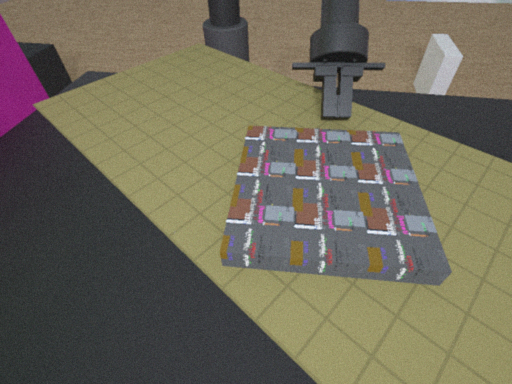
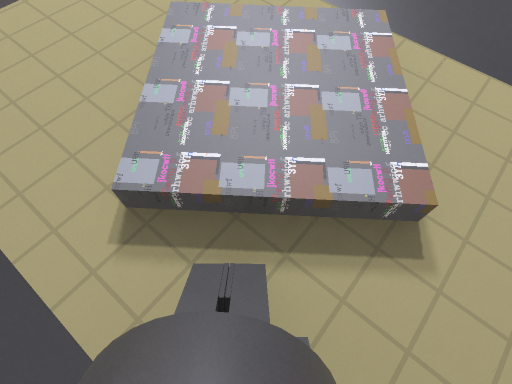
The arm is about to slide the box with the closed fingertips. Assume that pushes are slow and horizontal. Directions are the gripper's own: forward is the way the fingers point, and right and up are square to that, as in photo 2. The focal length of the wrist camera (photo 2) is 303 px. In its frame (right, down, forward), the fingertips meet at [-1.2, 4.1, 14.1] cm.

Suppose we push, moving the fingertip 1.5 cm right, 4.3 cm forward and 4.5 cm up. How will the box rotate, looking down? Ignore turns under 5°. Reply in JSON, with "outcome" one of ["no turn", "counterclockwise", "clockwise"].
{"outcome": "no turn"}

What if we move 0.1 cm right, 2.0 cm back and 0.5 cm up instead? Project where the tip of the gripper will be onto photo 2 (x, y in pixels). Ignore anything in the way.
[228, 297]

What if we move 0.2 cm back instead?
[229, 283]
